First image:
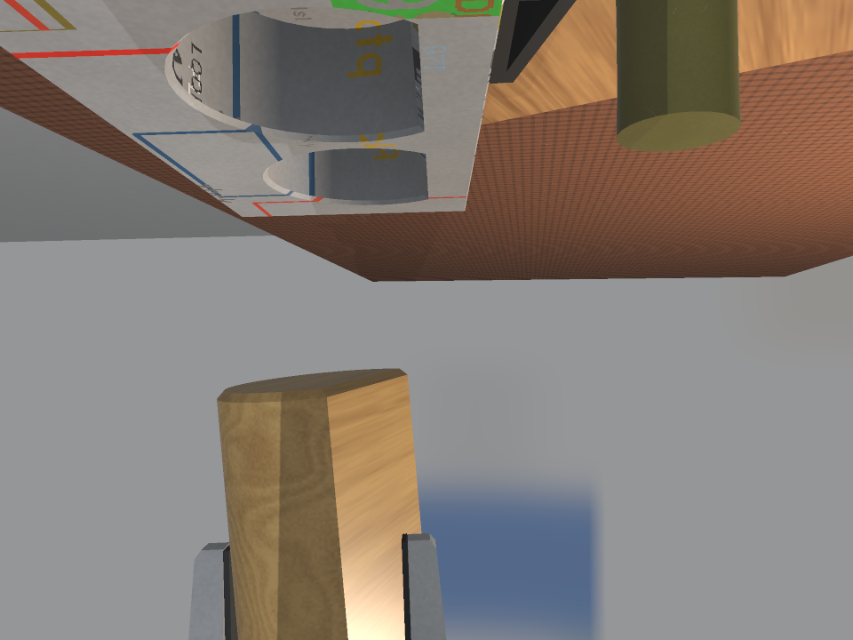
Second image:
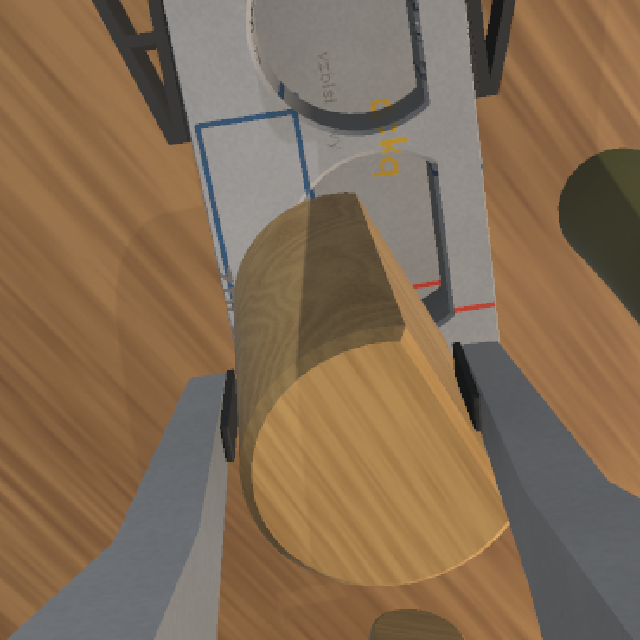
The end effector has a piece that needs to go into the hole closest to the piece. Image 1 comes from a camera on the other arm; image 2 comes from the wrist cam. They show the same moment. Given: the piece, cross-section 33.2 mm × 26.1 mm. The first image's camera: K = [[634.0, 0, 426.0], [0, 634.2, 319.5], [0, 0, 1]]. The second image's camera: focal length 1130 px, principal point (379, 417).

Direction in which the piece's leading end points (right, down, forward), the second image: [-0.13, -0.47, 0.87]
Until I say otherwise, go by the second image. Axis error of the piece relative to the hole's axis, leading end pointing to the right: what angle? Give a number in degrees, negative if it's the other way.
-3.6
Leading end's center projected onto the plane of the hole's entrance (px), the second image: (339, 234)
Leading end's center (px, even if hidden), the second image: (346, 299)
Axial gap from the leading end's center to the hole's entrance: 34.2 mm
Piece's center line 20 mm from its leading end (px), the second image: (361, 357)
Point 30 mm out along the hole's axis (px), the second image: (399, 307)
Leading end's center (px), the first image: (321, 379)
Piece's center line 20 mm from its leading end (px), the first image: (331, 499)
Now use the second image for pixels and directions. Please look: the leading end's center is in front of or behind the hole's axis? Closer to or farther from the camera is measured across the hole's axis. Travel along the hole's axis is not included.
In front
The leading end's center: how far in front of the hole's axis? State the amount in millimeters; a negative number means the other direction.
4.1
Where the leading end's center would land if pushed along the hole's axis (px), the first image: (318, 176)
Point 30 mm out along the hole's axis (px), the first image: (370, 353)
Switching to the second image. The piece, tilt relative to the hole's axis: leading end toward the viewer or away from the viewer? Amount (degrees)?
3.5° toward
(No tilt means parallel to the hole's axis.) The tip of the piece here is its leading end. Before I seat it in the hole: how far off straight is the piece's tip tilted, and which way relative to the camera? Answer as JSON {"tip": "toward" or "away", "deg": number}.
{"tip": "toward", "deg": 3.5}
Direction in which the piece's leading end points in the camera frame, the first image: [-0.09, -1.00, 0.00]
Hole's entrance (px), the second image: (387, 249)
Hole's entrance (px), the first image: (367, 181)
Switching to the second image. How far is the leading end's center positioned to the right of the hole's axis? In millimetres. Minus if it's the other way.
-7.8
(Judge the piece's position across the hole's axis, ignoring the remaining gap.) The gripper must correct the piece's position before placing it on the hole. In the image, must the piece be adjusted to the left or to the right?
To the right
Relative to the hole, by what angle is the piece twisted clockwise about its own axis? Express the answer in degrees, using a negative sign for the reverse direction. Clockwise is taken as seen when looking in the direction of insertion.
-22.2
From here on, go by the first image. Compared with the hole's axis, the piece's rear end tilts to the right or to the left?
Right
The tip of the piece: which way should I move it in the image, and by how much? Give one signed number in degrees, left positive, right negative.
-4.1°
